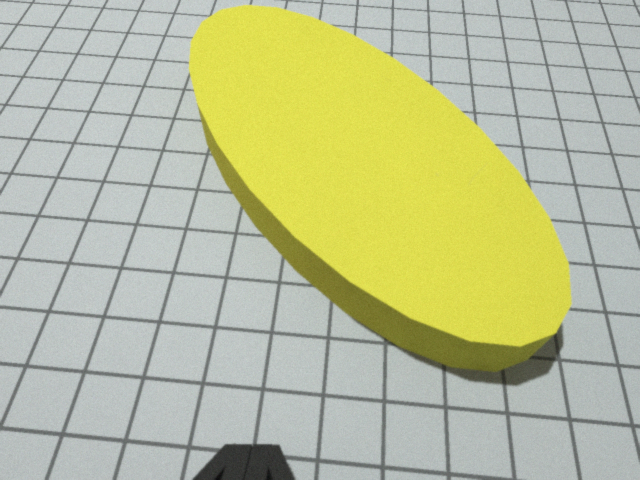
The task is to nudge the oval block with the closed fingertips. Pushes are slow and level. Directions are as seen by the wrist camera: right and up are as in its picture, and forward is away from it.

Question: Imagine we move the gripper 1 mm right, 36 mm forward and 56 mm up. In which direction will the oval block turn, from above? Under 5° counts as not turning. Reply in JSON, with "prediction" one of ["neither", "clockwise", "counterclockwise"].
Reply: {"prediction": "clockwise"}
